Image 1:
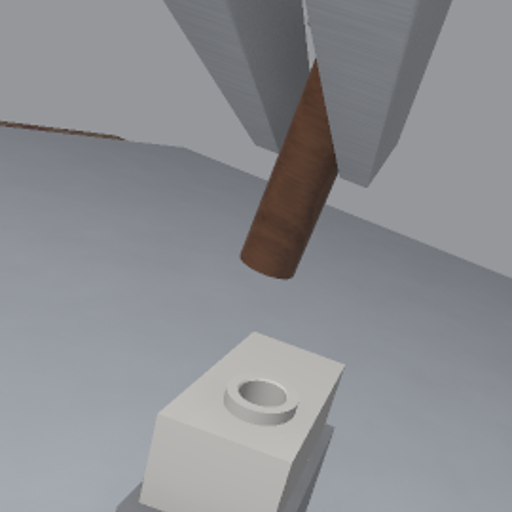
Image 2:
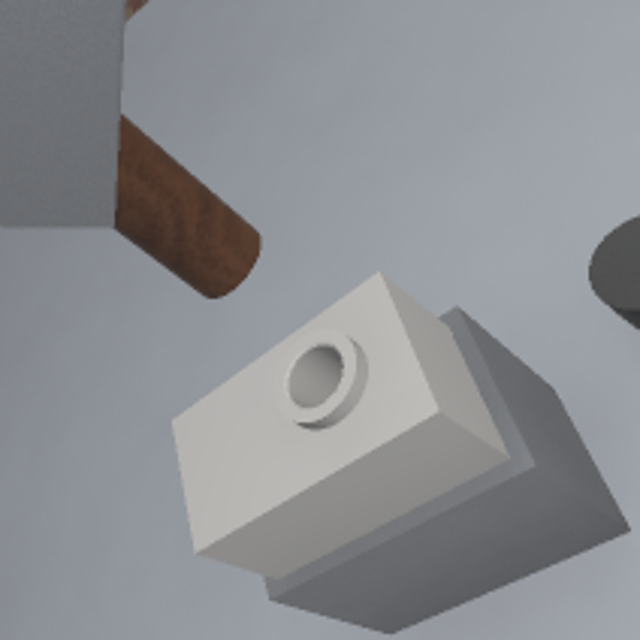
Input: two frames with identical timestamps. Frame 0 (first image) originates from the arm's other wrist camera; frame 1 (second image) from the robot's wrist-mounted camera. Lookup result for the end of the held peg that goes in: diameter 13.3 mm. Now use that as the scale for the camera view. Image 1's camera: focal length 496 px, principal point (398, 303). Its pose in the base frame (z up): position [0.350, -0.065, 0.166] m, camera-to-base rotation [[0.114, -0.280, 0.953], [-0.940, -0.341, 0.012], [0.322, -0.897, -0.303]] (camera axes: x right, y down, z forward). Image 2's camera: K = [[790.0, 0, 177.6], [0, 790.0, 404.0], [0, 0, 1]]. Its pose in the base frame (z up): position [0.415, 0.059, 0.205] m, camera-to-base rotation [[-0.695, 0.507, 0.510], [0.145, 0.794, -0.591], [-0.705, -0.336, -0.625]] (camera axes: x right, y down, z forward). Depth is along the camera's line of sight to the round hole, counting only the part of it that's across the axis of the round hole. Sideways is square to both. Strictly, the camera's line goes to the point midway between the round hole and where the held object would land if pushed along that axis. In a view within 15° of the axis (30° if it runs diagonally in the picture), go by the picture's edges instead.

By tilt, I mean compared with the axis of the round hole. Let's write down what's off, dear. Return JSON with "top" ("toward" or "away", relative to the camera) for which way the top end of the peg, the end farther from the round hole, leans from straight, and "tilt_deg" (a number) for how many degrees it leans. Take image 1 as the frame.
{"top": "toward", "tilt_deg": 3}
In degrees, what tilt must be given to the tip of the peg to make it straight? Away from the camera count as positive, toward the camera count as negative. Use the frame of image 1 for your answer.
-3°
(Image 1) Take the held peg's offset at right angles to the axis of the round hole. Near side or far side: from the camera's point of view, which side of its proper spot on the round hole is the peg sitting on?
Near side
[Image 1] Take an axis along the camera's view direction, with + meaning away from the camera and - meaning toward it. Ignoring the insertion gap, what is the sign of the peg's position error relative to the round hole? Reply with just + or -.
-
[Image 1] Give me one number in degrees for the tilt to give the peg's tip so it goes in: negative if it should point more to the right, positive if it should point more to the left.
-7°
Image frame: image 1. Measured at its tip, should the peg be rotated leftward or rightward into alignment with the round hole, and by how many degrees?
Rightward, 7°
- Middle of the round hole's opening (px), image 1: (263, 391)
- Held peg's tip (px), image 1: (267, 264)
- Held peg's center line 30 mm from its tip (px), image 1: (316, 146)
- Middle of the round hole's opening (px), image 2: (313, 375)
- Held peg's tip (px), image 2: (229, 263)
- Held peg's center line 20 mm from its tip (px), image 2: (137, 188)
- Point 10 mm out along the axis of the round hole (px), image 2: (282, 356)
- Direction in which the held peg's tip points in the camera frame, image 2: [0.71, 0.44, 0.55]
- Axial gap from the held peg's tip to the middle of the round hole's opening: 0.0408 m
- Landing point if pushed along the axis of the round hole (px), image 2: (370, 358)
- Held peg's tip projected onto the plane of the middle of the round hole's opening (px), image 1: (229, 407)
